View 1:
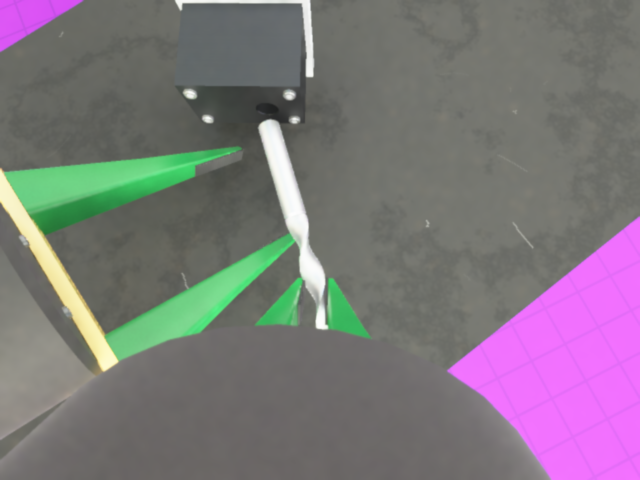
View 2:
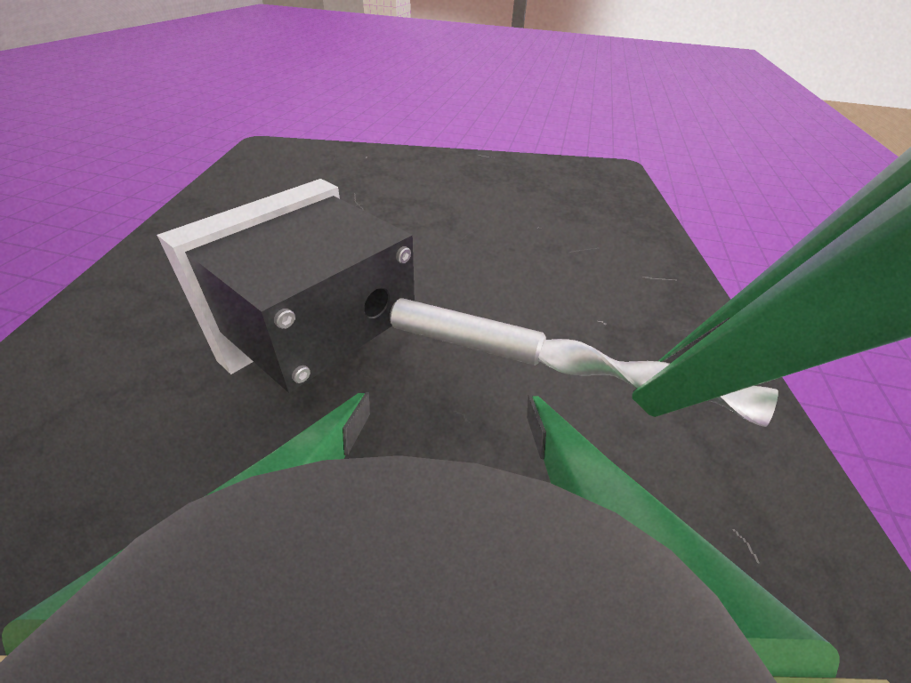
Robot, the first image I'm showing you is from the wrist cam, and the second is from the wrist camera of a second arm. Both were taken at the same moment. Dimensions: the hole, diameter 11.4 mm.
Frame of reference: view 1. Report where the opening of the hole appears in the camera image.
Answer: (267, 109)

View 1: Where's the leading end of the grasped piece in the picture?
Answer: (268, 124)

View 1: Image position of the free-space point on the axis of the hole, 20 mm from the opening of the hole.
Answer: (265, 144)

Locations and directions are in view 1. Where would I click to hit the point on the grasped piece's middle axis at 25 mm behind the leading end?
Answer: (280, 166)

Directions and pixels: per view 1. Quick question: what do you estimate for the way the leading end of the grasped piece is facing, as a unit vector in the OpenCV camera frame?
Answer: [-0.29, -0.93, 0.21]

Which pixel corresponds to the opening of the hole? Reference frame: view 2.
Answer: (377, 303)

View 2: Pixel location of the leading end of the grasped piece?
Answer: (396, 312)

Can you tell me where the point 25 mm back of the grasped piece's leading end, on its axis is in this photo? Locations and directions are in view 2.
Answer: (461, 329)

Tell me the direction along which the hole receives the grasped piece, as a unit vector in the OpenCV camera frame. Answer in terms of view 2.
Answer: [-0.76, -0.47, 0.45]

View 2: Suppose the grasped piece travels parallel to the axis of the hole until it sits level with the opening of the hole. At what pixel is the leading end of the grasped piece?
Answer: (378, 301)

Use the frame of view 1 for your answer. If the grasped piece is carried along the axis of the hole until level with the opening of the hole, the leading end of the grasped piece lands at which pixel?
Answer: (269, 109)

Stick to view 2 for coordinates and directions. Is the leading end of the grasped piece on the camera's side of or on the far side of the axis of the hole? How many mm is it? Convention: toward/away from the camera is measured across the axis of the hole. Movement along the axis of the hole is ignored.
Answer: 0 mm

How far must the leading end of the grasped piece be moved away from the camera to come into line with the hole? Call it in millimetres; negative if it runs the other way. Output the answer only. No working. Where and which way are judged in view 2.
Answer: 0

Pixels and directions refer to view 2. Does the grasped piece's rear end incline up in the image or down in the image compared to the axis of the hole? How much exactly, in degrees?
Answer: 16 deg up

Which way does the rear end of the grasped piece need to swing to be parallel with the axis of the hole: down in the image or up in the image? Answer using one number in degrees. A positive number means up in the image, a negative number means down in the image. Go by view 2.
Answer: -16

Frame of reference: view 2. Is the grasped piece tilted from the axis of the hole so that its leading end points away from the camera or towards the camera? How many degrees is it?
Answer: 9 deg towards

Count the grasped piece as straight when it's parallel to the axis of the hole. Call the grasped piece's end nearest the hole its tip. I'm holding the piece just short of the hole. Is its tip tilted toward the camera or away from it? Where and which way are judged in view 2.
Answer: Toward the camera.
